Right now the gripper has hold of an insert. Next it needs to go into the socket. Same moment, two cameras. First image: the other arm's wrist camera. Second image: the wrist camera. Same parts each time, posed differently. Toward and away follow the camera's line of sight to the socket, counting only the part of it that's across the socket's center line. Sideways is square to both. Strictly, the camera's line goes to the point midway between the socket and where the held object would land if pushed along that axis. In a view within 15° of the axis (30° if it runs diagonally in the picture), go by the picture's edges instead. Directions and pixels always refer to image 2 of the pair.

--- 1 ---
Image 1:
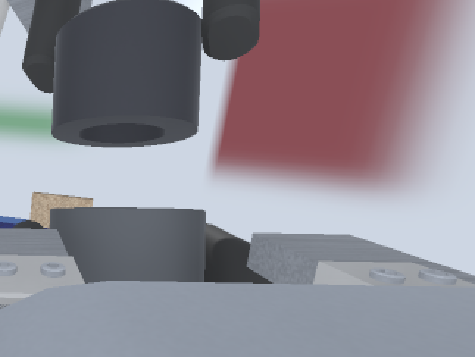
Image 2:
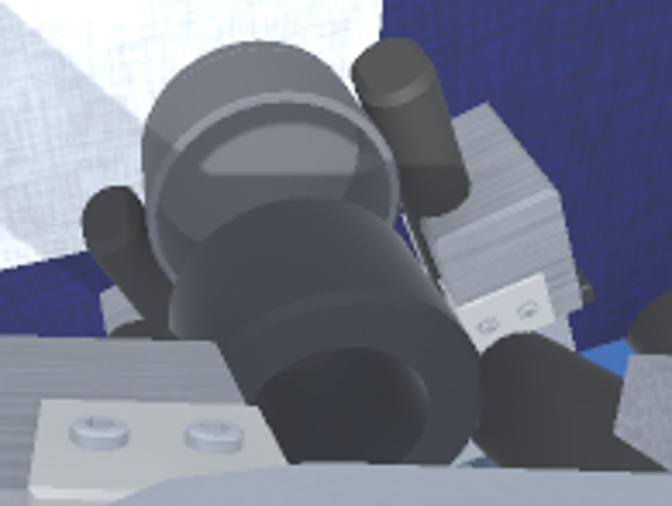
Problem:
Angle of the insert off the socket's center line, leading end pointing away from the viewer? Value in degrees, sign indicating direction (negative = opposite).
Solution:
0
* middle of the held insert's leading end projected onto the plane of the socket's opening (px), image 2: (270, 246)

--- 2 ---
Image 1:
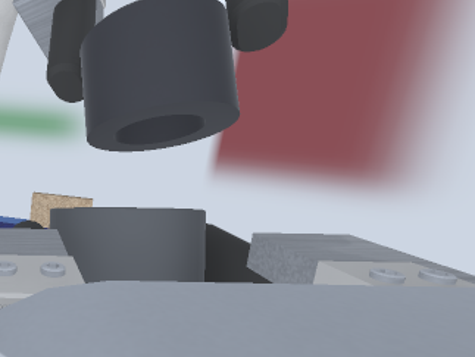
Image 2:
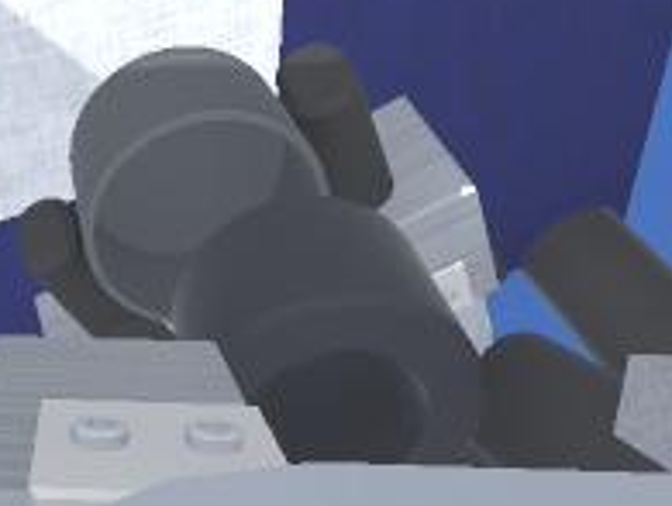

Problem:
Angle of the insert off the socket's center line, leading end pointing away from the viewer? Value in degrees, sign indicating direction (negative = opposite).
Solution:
6
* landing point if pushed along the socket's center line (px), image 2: (260, 236)

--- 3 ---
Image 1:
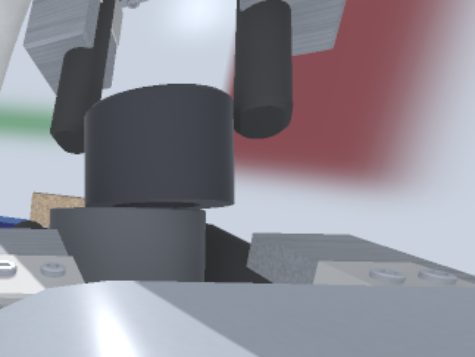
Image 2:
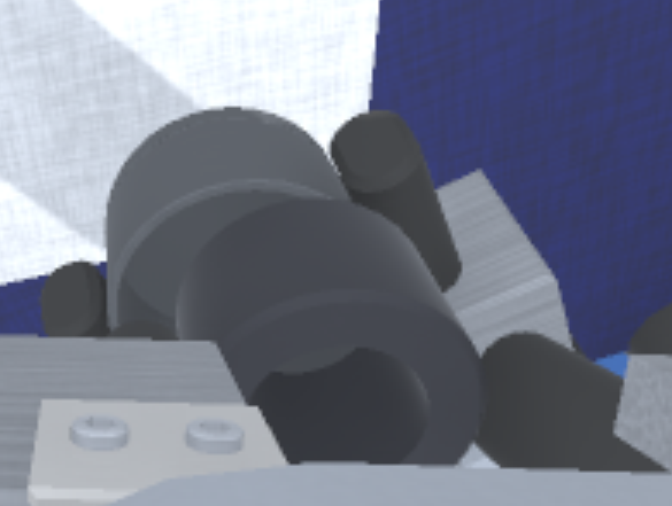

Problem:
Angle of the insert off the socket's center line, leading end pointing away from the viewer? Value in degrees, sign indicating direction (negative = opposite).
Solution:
3
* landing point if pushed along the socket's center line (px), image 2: (298, 307)

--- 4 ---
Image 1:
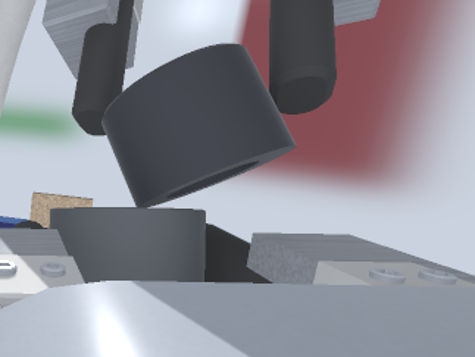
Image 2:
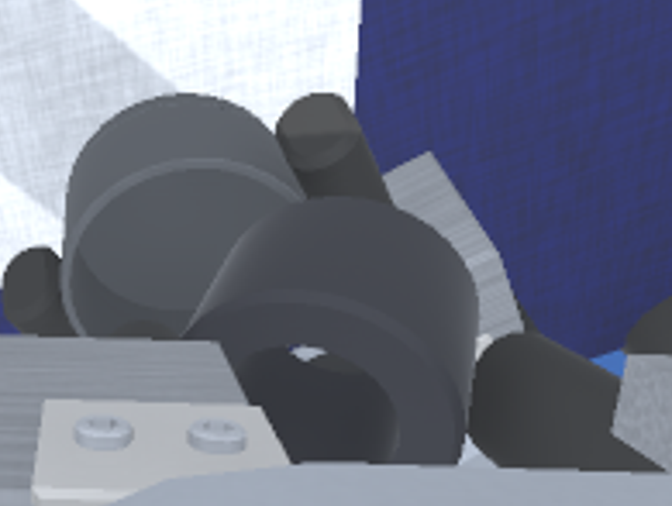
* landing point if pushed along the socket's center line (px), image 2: (331, 285)

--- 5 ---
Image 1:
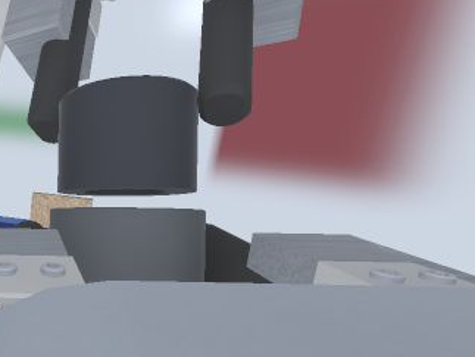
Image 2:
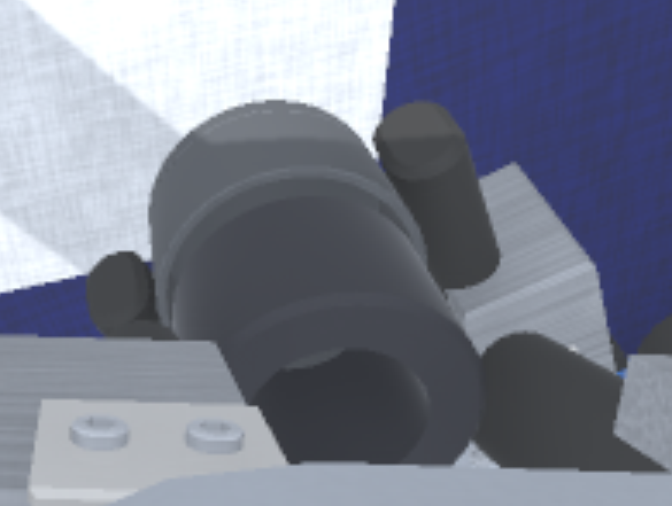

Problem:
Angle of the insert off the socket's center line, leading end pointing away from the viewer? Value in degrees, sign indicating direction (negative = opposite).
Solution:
0
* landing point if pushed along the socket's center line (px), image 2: (290, 291)
